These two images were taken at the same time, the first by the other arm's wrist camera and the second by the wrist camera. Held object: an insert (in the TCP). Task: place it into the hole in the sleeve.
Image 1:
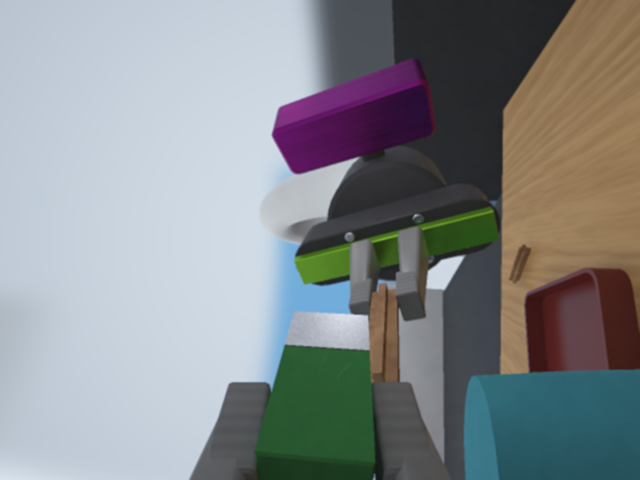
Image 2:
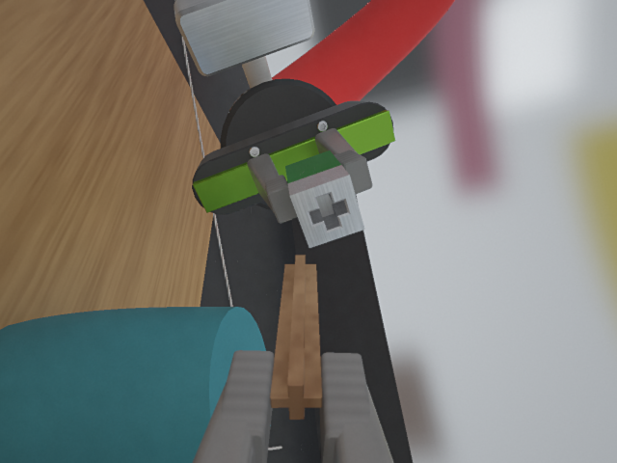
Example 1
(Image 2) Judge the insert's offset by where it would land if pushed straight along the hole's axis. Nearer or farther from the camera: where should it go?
nearer
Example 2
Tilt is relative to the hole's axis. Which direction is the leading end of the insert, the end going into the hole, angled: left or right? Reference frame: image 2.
right
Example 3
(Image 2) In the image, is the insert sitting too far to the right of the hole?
No
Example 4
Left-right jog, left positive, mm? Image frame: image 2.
-12.0 mm
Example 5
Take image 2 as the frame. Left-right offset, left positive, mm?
12.0 mm
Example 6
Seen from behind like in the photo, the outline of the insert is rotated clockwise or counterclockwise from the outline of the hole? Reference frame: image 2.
clockwise
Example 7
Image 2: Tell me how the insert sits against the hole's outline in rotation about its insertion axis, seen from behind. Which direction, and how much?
Clockwise, 18 degrees
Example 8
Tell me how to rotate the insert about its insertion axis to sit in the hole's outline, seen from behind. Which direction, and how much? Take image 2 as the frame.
Counterclockwise, 18 degrees
